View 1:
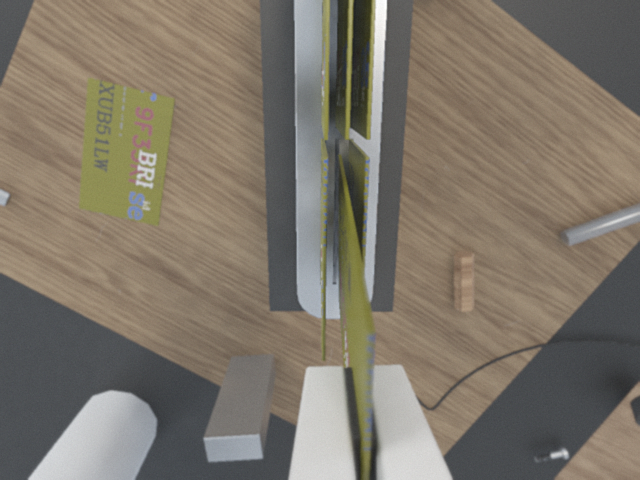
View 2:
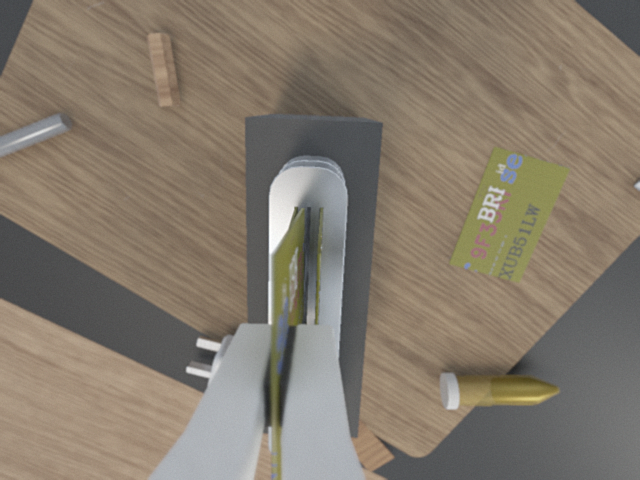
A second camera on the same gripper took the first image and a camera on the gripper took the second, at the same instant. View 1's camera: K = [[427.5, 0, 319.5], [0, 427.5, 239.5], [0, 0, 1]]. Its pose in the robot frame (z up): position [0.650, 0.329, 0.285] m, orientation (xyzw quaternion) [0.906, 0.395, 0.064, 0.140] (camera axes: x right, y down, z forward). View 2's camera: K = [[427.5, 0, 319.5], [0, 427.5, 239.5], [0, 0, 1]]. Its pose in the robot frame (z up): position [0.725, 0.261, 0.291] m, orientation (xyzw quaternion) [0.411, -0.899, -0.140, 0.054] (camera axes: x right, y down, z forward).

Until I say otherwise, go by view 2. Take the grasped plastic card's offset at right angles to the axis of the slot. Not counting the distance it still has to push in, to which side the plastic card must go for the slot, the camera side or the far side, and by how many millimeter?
To the far side, 3 mm.
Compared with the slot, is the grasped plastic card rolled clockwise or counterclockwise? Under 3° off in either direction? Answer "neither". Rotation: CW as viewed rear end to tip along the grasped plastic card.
neither
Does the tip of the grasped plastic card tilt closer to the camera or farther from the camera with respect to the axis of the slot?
farther
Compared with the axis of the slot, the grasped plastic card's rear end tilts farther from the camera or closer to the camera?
closer
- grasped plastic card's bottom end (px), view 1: (339, 234)
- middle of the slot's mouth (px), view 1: (335, 215)
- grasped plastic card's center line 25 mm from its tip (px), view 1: (344, 272)
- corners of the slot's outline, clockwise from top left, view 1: (335, 141), (339, 141), (336, 282), (332, 282)
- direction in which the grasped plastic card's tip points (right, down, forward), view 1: [0.00, -0.44, 0.90]
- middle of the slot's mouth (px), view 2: (306, 274)
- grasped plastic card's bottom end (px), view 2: (302, 283)
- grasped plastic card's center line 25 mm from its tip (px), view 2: (298, 304)
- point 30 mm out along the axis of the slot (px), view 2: (302, 309)
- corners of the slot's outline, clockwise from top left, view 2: (306, 209), (310, 209), (306, 334), (302, 334)
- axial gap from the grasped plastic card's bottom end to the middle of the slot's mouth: 15 mm
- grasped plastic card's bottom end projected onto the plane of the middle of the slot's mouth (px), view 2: (304, 268)
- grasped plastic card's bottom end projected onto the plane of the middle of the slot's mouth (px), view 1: (337, 222)
